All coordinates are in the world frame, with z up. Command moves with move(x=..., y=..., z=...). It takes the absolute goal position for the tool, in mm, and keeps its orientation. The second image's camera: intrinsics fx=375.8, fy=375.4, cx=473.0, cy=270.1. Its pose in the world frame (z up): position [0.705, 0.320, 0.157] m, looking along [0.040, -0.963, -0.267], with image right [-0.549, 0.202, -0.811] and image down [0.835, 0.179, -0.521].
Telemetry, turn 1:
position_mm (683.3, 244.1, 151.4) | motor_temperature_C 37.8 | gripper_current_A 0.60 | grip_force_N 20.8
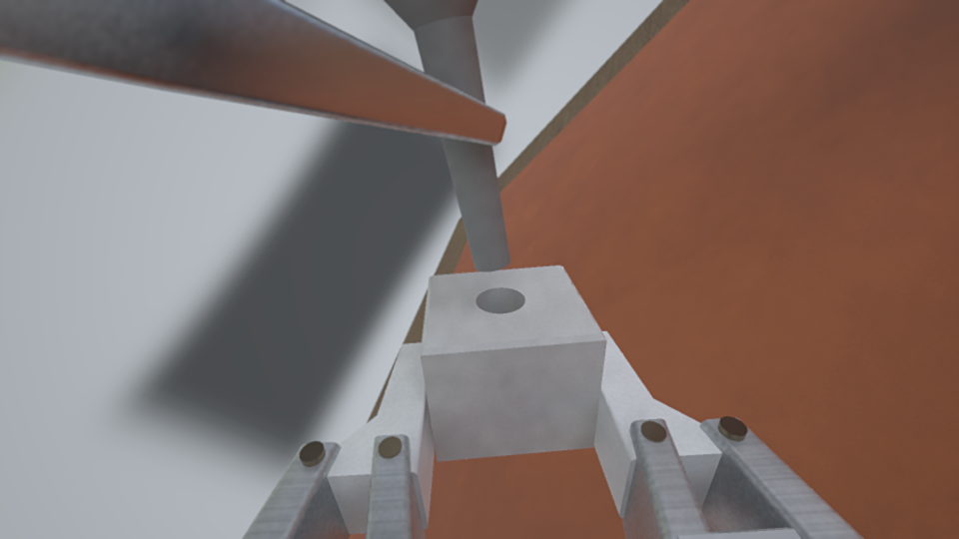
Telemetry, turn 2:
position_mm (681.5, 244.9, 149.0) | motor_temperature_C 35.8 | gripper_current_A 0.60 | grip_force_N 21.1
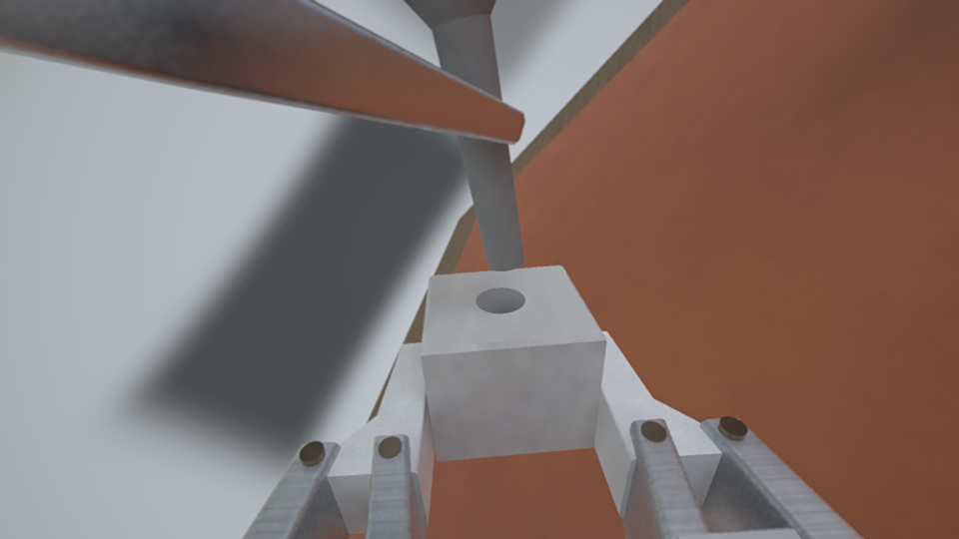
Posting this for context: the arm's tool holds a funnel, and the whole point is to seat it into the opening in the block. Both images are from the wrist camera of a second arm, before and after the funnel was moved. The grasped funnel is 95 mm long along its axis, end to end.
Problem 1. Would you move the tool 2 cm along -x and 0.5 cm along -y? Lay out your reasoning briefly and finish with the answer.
Now at (681.5, 244.9, 149.0)
Move by (-20.0, -5.0, 0.0)
x: 681.5 - 20.0 = 661.5
y: 244.9 - 5.0 = 239.9
z: 149.0 + 0.0 = 149.0
Final answer: move(x=661.5, y=239.9, z=149.0)
